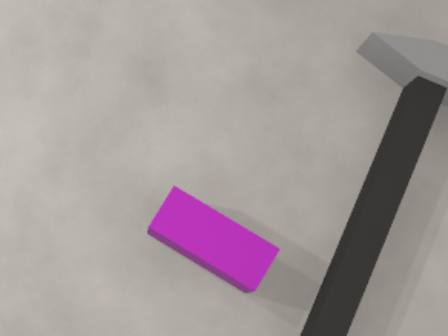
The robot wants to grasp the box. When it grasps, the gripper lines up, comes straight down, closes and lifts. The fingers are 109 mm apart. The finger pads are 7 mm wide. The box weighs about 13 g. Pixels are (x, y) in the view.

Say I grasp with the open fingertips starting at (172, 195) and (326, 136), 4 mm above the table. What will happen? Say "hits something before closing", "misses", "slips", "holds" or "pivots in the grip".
hits something before closing
